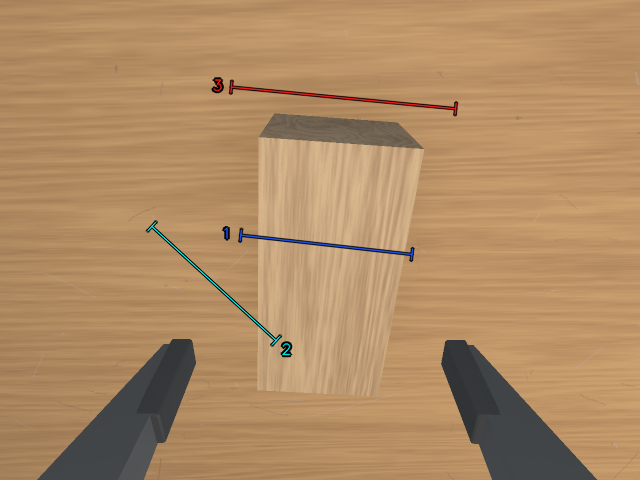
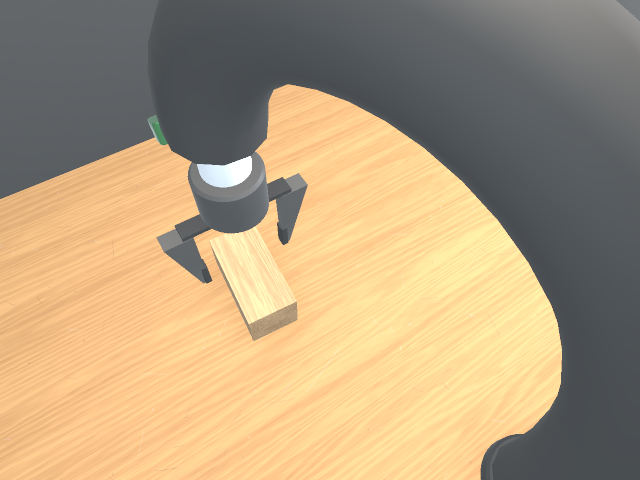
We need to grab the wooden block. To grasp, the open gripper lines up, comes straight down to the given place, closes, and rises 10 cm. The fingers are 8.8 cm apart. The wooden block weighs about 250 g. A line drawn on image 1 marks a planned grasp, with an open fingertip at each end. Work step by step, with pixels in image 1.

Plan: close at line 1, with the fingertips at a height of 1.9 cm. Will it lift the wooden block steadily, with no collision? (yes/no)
Open fingertips: (240, 235) and (411, 254)
Way in: clear.
The fingers overlap it by 3.6 cm from their tips.
Width at the pads: 6.0 cm
Once gripped, the pads press on it head-on.
Weight: about 250 g
Center of mass: (327, 257), 0.2 cm horizontally from the middle of where it's gripped
The pads can hold that.
Answer: yes
